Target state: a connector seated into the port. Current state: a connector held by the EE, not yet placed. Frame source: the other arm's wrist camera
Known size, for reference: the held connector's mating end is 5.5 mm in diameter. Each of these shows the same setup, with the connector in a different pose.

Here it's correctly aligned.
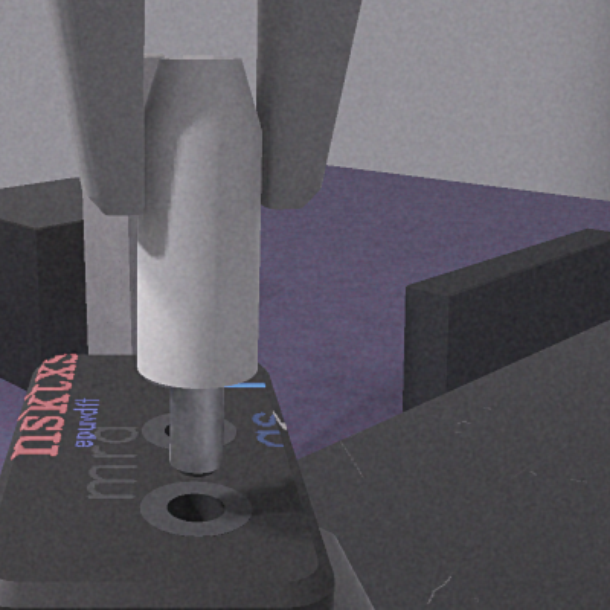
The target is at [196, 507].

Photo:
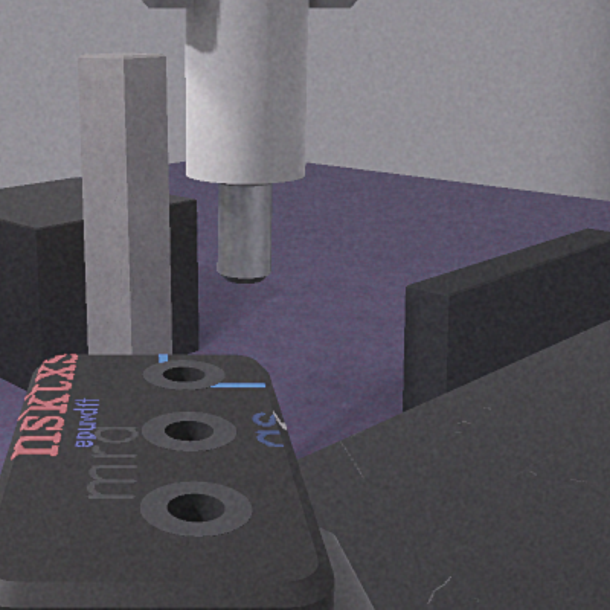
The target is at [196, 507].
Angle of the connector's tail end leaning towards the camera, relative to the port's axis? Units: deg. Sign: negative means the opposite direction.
0
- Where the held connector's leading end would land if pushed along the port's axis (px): [240, 487]
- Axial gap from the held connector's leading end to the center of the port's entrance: 23.2 mm

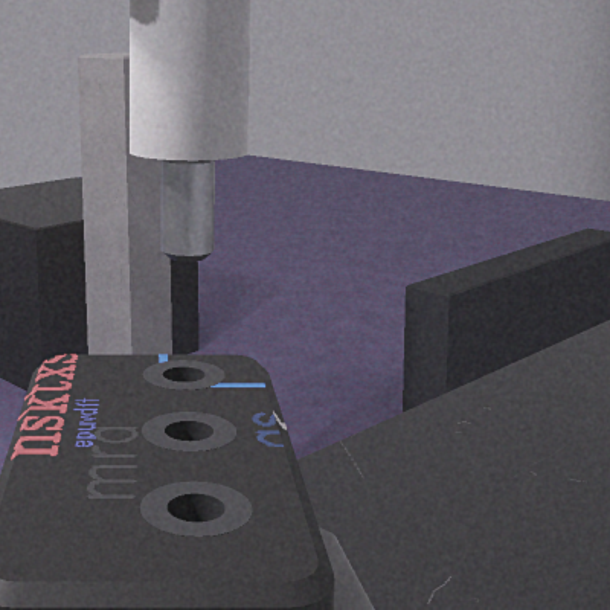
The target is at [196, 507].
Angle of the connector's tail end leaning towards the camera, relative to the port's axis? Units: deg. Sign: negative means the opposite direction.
0
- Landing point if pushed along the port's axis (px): [185, 483]
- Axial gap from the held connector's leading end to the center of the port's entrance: 25.3 mm

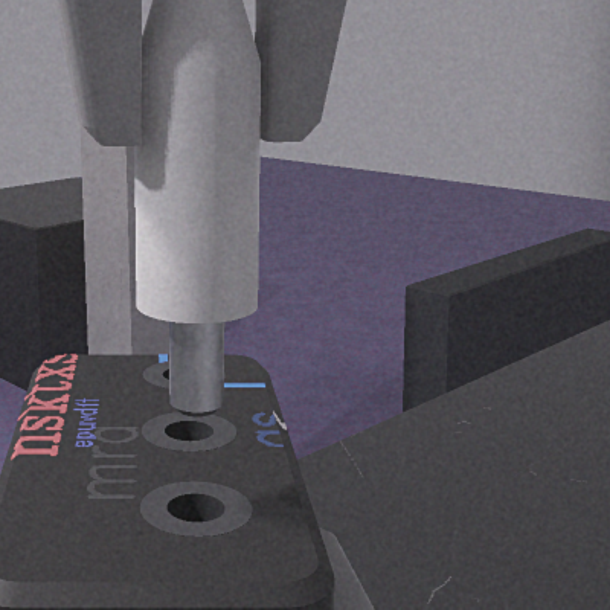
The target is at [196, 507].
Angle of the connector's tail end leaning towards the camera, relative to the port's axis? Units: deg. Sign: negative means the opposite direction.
0
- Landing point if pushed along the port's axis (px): [195, 507]
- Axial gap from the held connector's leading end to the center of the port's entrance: 10.8 mm

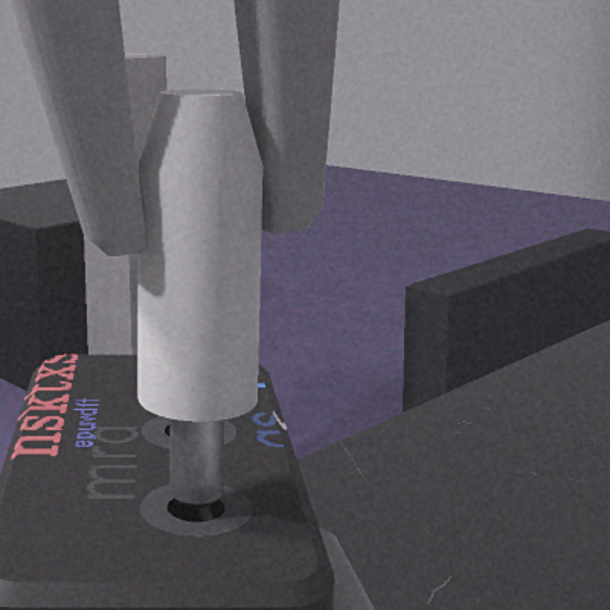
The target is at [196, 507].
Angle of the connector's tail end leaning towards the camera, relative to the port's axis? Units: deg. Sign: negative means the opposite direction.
0
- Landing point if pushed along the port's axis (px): [196, 508]
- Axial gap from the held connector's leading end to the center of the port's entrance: 1.1 mm

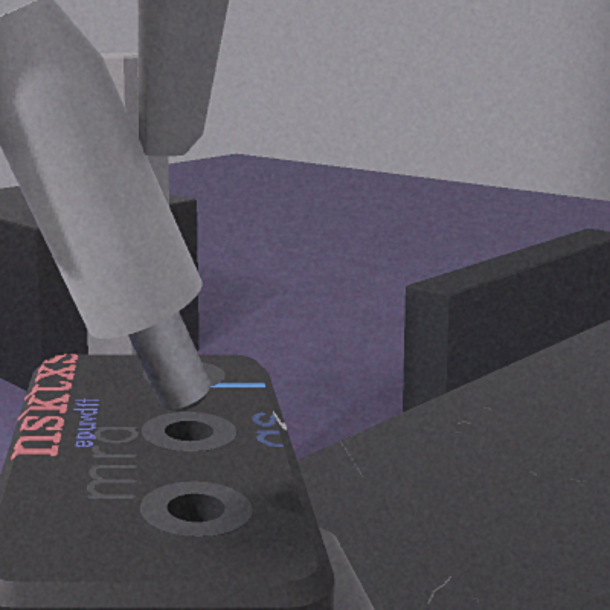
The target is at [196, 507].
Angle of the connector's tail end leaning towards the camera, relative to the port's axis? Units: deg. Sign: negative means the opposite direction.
5
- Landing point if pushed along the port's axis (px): [188, 512]
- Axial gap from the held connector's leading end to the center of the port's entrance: 12.1 mm

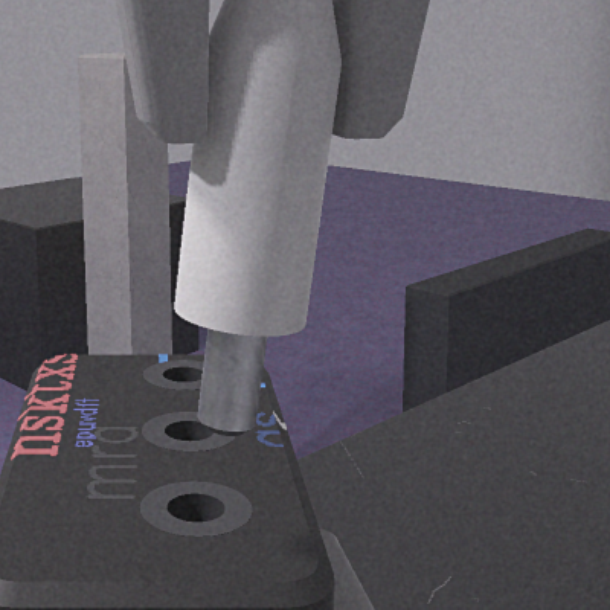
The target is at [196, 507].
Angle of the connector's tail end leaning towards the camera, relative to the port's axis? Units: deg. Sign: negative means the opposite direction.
-1
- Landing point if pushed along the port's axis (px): [223, 547]
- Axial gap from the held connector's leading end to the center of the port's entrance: 12.2 mm

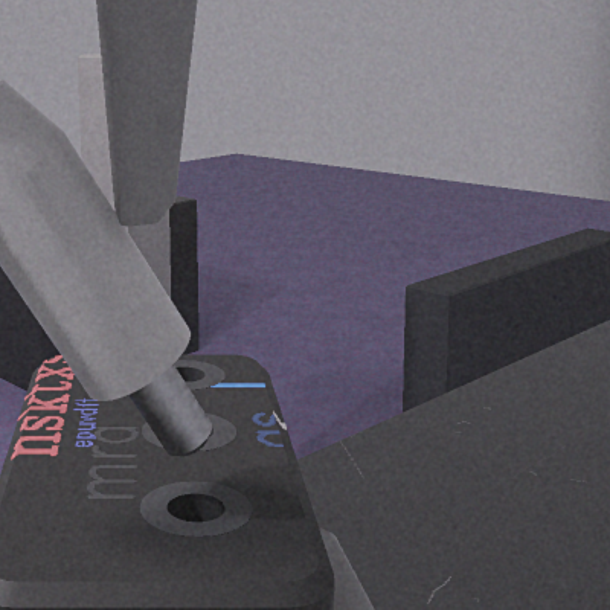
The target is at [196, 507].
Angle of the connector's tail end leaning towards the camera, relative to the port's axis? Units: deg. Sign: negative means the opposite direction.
9
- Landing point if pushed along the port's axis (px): [192, 500]
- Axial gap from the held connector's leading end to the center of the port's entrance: 6.4 mm
